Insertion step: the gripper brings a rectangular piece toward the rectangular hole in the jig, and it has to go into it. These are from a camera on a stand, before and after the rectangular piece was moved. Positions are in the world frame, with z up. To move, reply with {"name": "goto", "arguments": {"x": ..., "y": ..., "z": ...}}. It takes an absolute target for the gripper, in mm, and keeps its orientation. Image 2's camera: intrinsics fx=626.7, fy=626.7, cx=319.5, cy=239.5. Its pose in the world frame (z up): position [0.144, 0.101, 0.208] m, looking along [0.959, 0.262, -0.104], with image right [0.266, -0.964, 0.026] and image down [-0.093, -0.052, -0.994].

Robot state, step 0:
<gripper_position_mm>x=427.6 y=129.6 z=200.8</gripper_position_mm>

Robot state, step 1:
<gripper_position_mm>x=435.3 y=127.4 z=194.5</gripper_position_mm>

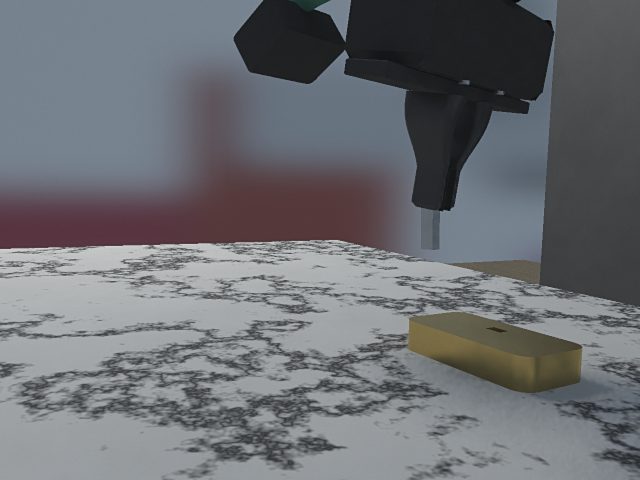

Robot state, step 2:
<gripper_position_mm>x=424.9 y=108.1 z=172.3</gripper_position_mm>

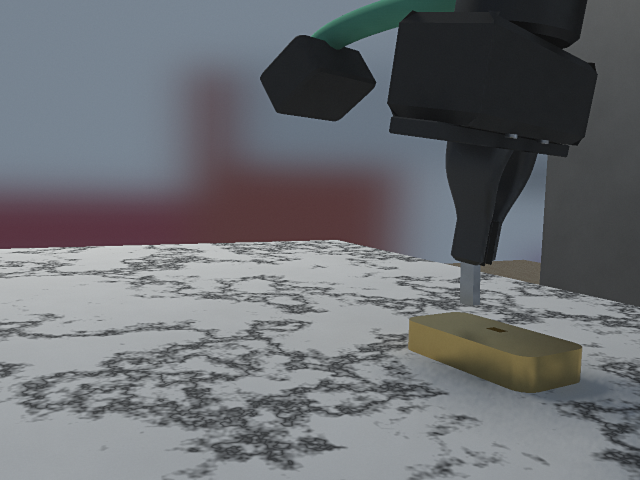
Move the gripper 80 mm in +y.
{"name": "goto", "arguments": {"x": 424.9, "y": 188.1, "z": 172.3}}
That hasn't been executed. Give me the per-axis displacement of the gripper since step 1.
x=-10.4 y=-19.3 z=-22.2
